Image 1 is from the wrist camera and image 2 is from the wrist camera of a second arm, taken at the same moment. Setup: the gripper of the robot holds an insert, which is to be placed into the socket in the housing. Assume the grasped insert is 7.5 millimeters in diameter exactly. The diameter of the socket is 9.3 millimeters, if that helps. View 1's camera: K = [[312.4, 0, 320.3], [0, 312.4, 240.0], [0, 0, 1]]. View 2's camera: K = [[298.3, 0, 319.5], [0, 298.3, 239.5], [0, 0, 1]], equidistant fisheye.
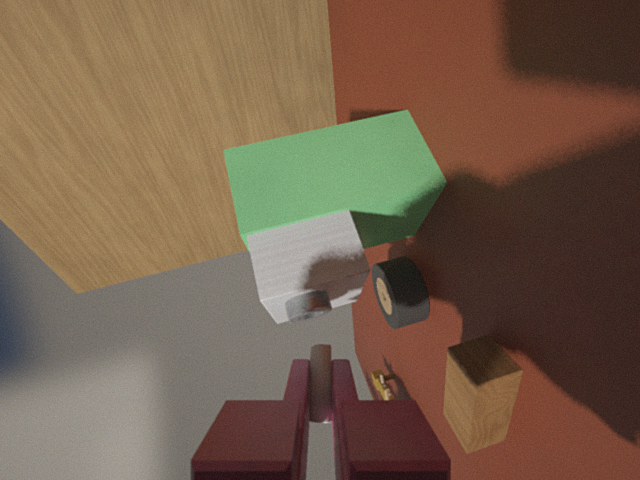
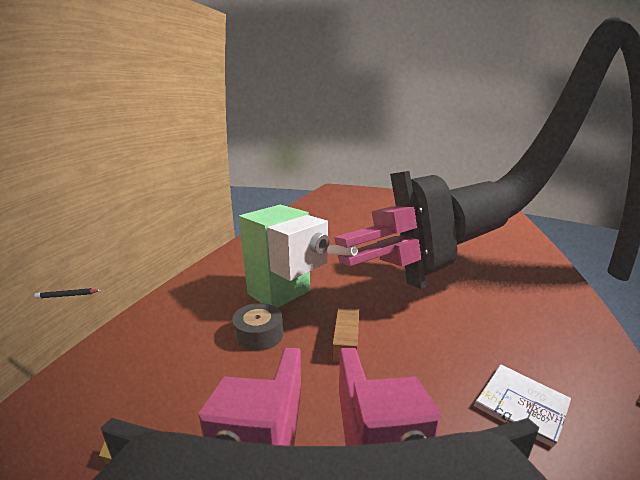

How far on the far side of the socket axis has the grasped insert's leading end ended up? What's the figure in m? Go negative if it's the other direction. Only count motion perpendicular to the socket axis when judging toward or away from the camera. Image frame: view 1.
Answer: 0.0026

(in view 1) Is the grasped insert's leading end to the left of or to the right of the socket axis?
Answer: Right

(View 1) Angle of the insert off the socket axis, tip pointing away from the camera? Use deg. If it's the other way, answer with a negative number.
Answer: 0

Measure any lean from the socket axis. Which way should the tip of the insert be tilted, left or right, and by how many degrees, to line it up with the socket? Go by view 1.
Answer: Left, 16 degrees

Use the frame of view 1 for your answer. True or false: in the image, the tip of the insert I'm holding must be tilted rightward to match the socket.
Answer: False
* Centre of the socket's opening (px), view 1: (310, 315)
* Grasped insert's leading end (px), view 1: (320, 345)
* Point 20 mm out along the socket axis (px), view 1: (326, 372)
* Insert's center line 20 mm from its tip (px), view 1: (320, 407)
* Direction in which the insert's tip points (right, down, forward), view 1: [0.00, -0.92, 0.40]
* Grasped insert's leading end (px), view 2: (330, 249)
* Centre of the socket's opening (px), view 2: (322, 244)
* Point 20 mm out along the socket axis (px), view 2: (342, 251)
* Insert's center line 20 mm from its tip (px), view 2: (350, 250)
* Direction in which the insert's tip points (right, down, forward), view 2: [-0.69, 0.01, 0.72]
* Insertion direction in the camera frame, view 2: [-0.73, -0.25, 0.64]
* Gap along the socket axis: 0.0107 m
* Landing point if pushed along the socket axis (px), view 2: (320, 246)
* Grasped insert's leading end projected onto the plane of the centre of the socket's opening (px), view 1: (313, 316)

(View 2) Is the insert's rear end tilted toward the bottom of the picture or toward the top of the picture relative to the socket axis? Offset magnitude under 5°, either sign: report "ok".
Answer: Up

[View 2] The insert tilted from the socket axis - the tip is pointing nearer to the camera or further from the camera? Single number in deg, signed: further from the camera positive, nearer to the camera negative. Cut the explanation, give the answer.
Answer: 9
